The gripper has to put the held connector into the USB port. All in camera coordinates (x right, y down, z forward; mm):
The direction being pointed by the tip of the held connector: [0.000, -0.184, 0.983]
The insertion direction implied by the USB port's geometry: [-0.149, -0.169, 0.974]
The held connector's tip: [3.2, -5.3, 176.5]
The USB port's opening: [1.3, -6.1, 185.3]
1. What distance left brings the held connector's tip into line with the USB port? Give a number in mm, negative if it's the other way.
0.6

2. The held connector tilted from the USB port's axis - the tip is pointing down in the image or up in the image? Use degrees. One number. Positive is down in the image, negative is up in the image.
-0.8

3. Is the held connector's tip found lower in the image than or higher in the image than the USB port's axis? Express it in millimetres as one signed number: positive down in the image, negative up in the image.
-0.7

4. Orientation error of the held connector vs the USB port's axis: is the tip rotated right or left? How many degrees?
8.6° right
